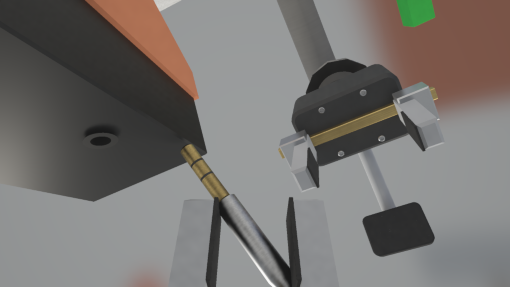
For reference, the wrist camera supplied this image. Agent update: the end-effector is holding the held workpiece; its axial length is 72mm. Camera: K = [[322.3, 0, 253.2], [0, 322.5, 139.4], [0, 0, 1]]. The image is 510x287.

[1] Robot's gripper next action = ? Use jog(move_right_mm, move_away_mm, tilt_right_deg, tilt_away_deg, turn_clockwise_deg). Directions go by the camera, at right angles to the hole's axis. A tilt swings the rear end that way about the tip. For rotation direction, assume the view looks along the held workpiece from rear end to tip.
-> jog(-31.8, -13.3, -20, 5, 0)
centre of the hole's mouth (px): [100, 141]
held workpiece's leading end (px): [185, 147]
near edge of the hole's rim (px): [98, 136]
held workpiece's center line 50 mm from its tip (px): [255, 242]
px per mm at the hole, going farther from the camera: 1.4
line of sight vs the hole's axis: 61°
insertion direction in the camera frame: [-0.28, -0.87, 0.41]
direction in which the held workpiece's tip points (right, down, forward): [-0.60, -0.72, 0.35]
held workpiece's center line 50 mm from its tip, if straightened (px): [211, 265]
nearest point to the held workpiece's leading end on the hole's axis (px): [101, 145]
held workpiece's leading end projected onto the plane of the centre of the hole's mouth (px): [185, 144]
